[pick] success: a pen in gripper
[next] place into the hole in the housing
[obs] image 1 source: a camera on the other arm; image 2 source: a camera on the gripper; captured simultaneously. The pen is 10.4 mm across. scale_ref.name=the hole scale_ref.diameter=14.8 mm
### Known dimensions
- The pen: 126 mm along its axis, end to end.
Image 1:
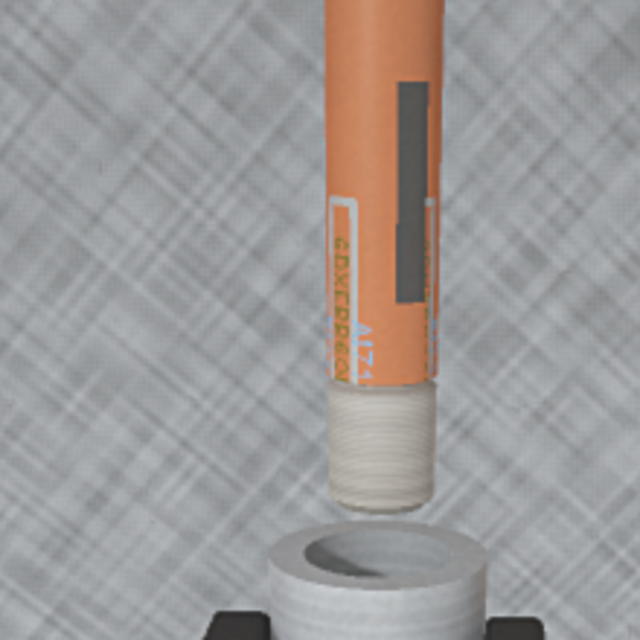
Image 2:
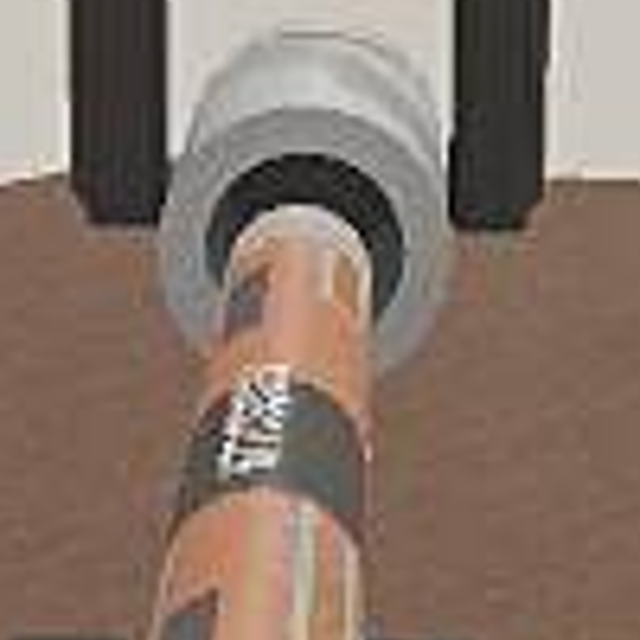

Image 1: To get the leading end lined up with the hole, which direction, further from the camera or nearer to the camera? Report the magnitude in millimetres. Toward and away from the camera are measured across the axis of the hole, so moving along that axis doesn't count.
nearer, 0.5 mm
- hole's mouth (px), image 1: (378, 553)
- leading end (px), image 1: (381, 502)
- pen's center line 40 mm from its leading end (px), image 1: (383, 58)
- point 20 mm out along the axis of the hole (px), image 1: (379, 349)
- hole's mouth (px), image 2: (304, 253)
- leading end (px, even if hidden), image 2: (298, 274)
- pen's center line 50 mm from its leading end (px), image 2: (277, 454)
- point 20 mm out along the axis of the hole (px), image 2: (297, 313)
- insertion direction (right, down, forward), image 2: [0.01, -0.34, 0.94]
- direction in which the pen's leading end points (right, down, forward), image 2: [0.01, -0.34, 0.94]
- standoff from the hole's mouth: 5.1 mm
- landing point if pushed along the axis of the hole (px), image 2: (300, 259)
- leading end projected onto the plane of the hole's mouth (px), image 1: (381, 551)
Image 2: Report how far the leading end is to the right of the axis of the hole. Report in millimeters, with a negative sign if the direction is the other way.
-0.3
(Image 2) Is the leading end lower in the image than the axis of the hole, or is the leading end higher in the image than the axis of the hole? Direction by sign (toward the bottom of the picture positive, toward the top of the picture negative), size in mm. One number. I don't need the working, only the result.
0.5
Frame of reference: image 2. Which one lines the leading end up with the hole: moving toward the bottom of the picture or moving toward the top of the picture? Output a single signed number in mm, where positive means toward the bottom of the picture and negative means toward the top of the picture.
-0.5
